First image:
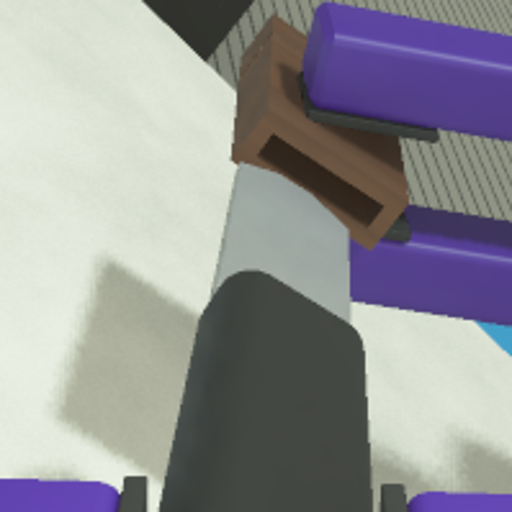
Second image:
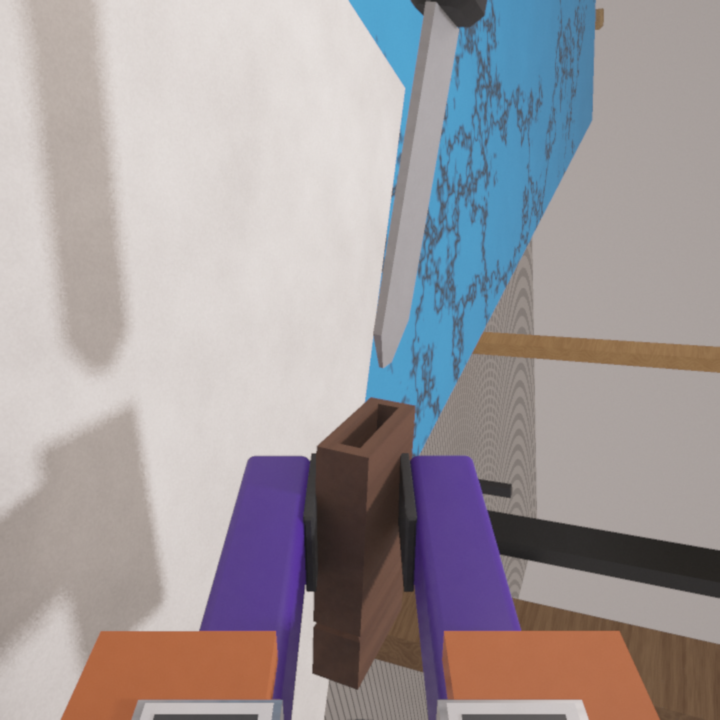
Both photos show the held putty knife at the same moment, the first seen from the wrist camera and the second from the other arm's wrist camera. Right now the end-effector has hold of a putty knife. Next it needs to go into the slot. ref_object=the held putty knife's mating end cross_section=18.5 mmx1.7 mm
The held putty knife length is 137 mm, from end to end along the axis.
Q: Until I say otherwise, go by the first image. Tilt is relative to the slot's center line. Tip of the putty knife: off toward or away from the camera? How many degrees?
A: Away, 6.7°

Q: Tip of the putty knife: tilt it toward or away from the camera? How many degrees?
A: Toward, 6.7°

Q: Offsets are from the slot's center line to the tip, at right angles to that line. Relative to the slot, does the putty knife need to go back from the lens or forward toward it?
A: Back from the lens, 3.8 mm.

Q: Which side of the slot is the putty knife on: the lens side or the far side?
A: the lens side

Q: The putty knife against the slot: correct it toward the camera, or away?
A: away

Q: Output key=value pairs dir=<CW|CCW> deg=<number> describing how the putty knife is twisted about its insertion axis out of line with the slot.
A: dir=CCW deg=2.3

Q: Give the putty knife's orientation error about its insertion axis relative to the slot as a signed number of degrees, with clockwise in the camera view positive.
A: -2.3°

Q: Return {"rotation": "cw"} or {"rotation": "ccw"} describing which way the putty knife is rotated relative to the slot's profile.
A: {"rotation": "ccw"}

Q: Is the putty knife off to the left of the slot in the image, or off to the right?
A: It's off to the left.
